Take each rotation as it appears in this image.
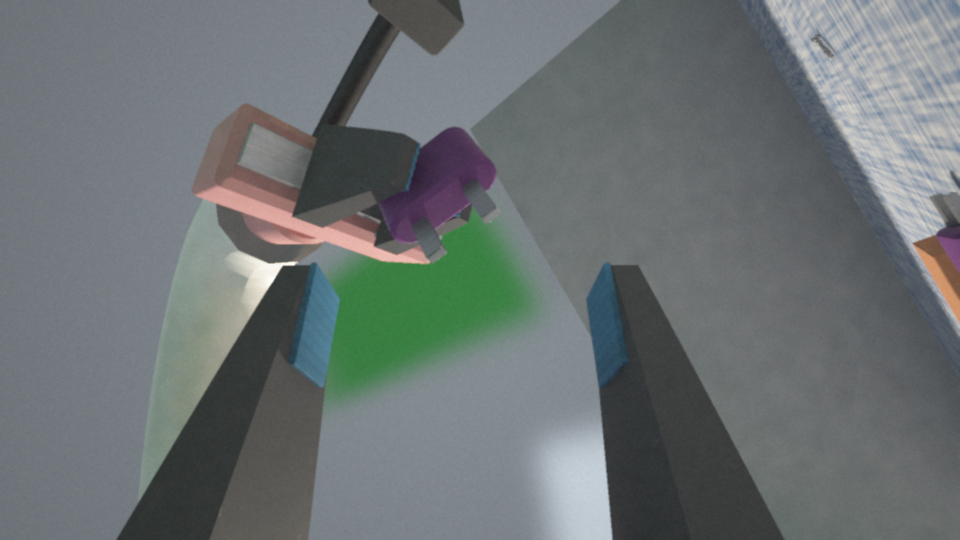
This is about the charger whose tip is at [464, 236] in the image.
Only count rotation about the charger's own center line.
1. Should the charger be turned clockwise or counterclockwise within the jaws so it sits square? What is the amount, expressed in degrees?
counterclockwise, 19 deg
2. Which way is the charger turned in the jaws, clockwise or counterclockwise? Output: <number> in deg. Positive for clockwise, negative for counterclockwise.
19
